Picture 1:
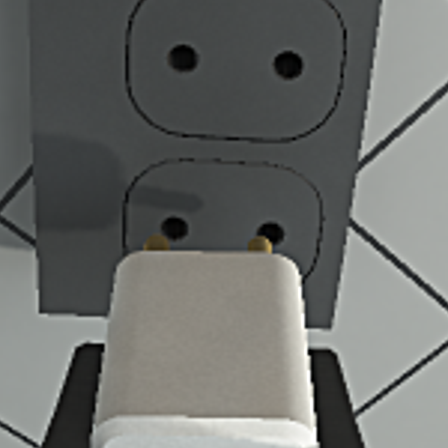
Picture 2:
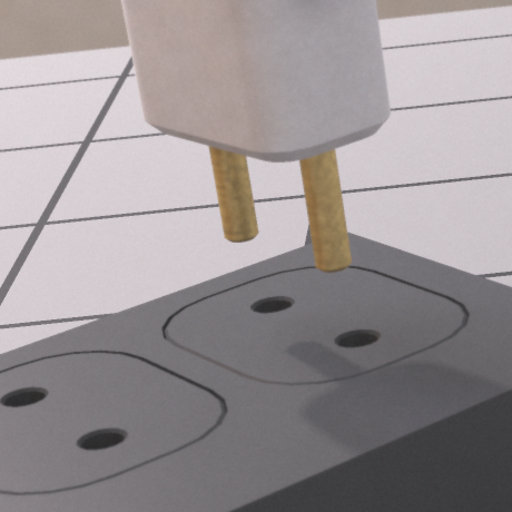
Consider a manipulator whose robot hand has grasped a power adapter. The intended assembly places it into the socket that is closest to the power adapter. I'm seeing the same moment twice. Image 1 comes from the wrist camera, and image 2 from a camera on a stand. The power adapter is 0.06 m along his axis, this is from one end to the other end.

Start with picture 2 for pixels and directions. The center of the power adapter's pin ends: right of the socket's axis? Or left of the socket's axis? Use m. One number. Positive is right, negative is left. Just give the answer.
-0.0020
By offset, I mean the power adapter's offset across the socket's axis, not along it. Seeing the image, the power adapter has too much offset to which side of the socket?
The left
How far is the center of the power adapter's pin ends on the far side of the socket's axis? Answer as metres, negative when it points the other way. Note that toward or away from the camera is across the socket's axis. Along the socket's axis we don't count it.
-0.0046
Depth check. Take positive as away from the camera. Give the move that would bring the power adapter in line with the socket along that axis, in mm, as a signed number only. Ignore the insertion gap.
+4.6
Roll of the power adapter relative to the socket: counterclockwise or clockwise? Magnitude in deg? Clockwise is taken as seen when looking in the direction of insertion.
2.5° counterclockwise
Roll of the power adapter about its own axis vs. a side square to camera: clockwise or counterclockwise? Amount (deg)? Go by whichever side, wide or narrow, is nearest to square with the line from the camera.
33.5° counterclockwise
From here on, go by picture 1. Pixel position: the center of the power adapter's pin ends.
[208, 243]
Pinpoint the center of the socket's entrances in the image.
[222, 231]
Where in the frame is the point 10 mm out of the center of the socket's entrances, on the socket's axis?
[222, 259]
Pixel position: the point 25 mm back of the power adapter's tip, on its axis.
[206, 324]
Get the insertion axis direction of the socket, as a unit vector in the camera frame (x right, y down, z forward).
[0.02, -0.61, 0.80]
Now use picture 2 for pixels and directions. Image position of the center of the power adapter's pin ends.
[287, 252]
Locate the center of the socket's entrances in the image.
[313, 321]
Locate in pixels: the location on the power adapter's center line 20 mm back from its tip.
[261, 94]
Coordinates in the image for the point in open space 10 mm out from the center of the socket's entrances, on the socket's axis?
[302, 247]
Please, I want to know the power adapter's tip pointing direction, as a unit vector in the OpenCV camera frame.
[0.10, 0.90, 0.42]
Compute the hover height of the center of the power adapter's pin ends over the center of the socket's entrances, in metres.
0.0112
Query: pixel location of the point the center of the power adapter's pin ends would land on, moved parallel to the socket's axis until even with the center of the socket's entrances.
[300, 336]
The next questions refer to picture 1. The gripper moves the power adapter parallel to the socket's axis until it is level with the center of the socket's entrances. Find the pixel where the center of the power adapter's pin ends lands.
[208, 213]
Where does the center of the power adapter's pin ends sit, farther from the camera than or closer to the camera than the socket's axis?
closer
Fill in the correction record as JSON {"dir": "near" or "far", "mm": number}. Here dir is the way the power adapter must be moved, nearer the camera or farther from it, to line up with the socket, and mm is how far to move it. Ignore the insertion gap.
{"dir": "far", "mm": 4.2}
